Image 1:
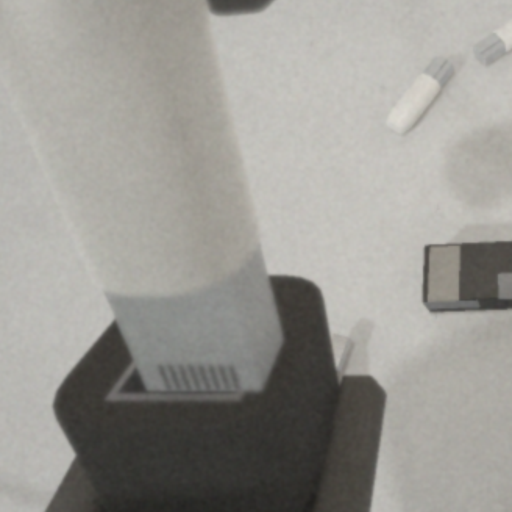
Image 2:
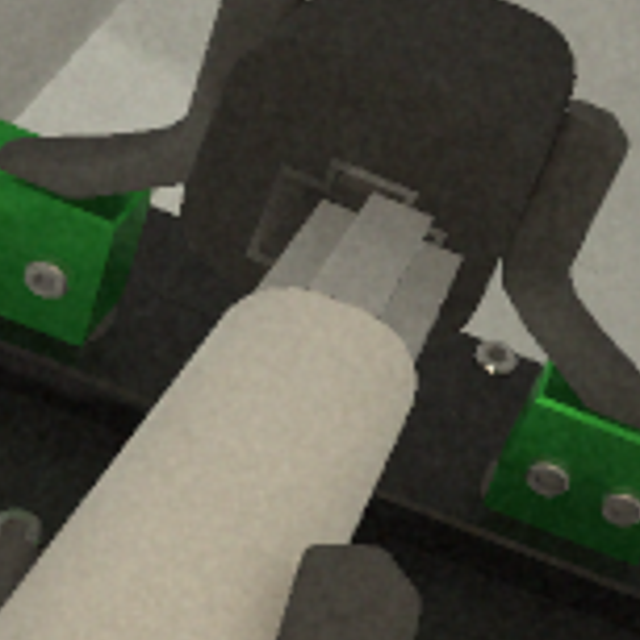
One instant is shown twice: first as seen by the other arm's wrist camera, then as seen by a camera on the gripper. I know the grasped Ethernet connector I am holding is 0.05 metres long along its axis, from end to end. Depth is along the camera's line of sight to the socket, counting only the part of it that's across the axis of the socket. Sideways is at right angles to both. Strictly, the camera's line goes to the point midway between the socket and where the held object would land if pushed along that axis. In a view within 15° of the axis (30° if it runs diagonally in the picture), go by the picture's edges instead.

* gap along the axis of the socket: 0.2 mm
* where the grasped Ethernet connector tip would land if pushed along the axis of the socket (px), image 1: (219, 366)
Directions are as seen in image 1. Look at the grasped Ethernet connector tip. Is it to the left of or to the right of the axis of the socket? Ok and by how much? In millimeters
2.2 mm right
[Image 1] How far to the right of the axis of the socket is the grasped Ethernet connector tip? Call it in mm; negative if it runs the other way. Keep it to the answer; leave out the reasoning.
2.2
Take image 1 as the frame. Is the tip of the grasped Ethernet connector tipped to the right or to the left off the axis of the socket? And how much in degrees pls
0.7 deg right
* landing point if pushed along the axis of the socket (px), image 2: (380, 260)
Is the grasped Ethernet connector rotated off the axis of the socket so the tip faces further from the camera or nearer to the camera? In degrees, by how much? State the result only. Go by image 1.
1.0 deg further
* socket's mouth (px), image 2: (346, 244)
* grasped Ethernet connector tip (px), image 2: (379, 261)
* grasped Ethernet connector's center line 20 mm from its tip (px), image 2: (289, 411)
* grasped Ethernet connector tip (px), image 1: (219, 365)
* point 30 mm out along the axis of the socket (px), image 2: (185, 483)
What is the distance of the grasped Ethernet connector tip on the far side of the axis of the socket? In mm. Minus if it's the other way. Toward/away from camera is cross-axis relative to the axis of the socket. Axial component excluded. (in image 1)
-1.8
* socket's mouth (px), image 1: (193, 365)
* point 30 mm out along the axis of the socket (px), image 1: (103, 105)
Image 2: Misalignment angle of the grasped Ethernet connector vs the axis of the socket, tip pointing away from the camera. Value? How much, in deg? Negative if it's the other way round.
-1.2
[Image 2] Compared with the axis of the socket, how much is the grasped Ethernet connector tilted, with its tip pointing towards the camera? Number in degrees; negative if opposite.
1.2
